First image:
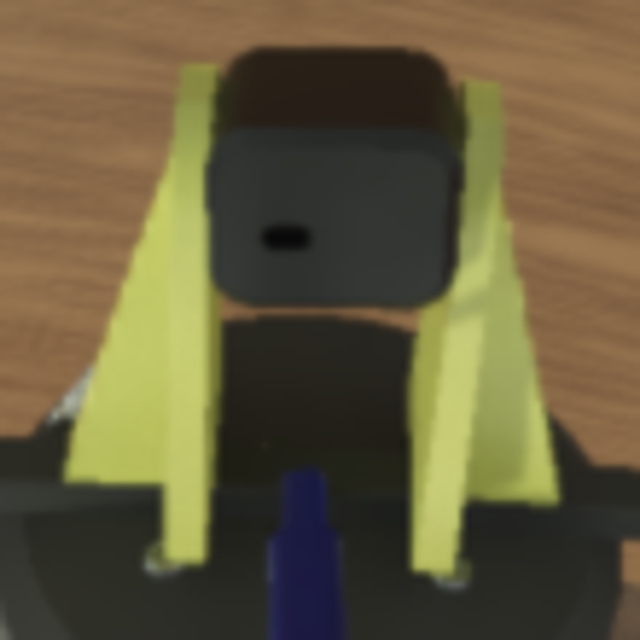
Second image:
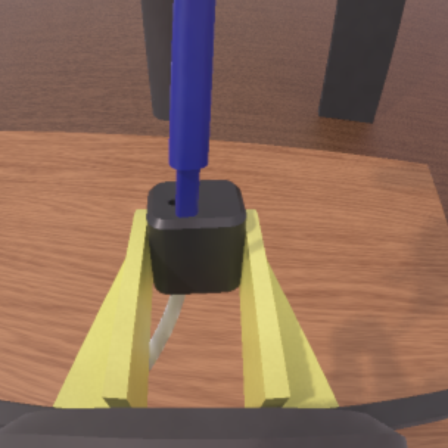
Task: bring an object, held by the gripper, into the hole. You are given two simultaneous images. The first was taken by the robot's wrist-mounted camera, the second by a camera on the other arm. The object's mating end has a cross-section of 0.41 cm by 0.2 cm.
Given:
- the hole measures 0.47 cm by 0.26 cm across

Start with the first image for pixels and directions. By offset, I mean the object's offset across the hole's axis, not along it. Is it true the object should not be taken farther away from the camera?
Yes
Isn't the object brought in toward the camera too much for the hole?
No
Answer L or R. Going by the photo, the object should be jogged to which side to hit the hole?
L
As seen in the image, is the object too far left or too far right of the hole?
Too far right
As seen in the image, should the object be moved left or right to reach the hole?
Left
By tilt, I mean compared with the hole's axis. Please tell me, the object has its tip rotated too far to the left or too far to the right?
Too far to the left.
